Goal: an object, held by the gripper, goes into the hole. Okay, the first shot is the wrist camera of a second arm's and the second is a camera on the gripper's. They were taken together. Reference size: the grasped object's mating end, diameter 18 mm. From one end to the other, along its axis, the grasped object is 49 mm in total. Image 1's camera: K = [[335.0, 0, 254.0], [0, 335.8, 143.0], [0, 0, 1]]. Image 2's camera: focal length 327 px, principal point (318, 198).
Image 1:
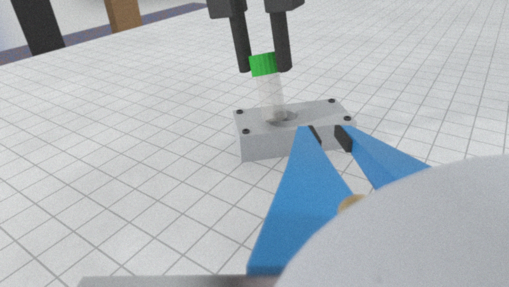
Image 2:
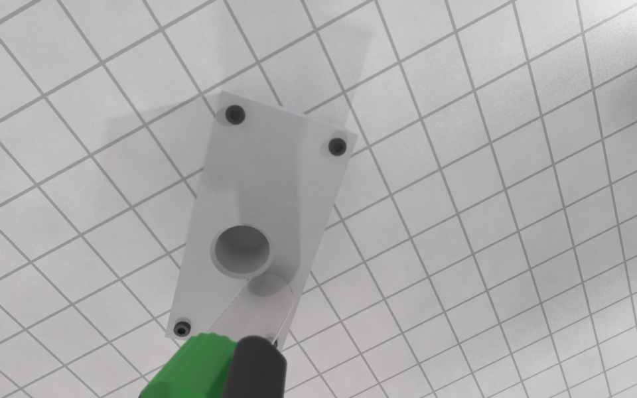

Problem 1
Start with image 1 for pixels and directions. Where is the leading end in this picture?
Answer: (275, 119)

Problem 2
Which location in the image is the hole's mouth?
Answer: (285, 114)

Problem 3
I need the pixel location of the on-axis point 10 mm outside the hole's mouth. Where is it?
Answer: (285, 103)

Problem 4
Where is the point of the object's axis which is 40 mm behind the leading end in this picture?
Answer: (265, 66)

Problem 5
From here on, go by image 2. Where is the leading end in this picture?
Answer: (270, 294)

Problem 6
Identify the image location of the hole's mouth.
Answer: (242, 252)

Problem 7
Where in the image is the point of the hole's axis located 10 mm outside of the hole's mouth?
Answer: (239, 266)

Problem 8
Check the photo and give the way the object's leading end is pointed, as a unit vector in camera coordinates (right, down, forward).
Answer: [0.24, -0.29, 0.93]

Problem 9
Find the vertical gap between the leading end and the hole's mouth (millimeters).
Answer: 4.0 mm

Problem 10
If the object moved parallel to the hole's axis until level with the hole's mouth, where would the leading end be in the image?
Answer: (270, 287)

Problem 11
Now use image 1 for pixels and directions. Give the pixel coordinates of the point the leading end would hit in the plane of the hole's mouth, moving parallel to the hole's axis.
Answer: (275, 124)

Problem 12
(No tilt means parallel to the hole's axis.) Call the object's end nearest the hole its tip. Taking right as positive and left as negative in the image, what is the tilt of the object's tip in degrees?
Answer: 10°

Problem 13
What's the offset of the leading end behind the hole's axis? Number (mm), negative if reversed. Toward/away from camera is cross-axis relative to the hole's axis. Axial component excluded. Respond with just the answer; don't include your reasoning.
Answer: -15.7

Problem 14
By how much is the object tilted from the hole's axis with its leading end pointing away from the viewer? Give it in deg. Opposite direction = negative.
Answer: -18

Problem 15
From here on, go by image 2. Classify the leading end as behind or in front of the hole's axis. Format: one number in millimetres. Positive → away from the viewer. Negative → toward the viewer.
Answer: +13.4

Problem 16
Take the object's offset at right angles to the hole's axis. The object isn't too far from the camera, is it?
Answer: Yes, it is.

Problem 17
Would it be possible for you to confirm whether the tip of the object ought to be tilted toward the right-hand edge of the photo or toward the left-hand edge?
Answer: It ought to be tilted toward the left-hand edge.

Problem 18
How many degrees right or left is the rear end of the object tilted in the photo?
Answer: 21° left.
